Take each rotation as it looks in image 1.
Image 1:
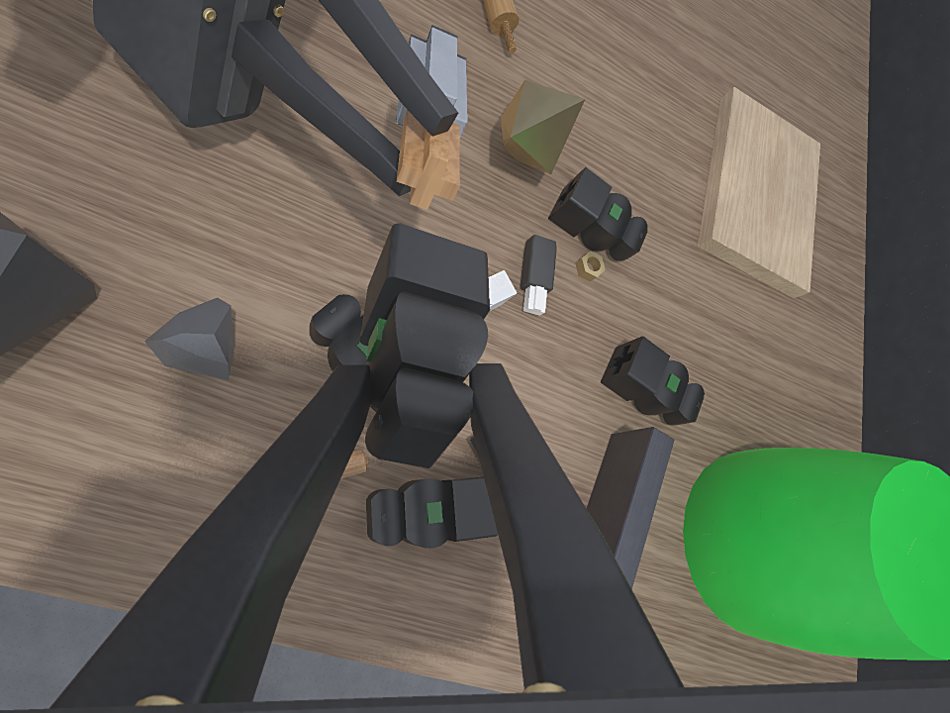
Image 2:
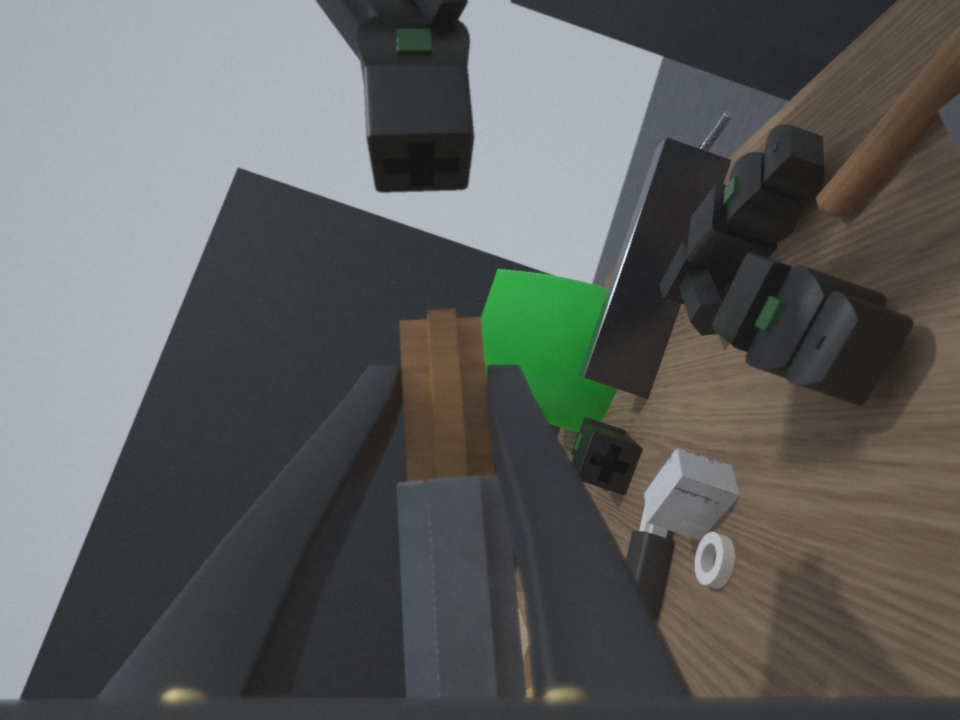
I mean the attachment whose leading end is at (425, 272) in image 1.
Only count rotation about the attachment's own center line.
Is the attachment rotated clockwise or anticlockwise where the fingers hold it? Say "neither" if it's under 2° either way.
Clockwise
